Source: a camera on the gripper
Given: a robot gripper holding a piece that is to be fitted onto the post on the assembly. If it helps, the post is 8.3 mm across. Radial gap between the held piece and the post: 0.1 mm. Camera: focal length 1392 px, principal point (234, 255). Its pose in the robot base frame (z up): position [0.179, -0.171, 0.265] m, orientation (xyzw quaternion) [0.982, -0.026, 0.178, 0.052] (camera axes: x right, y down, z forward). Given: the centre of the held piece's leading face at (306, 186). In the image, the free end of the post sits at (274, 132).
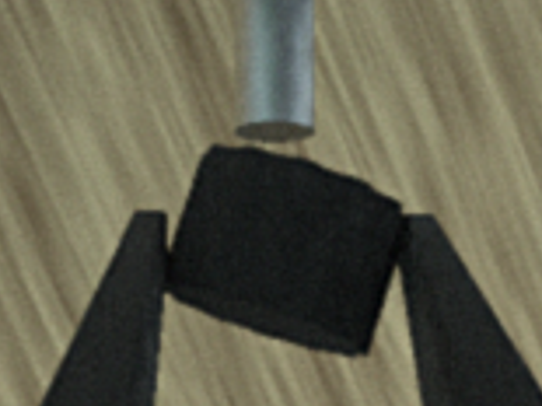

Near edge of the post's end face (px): (273, 120)
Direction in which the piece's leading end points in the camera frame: [0.31, -0.94, 0.16]
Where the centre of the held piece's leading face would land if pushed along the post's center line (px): (306, 134)
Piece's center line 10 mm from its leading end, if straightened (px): (306, 283)
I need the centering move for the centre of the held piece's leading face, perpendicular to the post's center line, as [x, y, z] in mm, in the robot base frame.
[-3.4, 0.4, -0.4]
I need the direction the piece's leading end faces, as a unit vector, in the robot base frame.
[0.42, 0.90, -0.13]
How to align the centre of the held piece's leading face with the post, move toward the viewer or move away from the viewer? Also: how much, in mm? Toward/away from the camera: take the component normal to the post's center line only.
Toward, 1 mm
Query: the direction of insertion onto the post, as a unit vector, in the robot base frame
[0.14, 0.96, -0.26]
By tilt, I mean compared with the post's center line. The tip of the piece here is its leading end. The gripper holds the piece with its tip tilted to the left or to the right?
The tip is tilted to the right.
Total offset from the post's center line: 3 mm
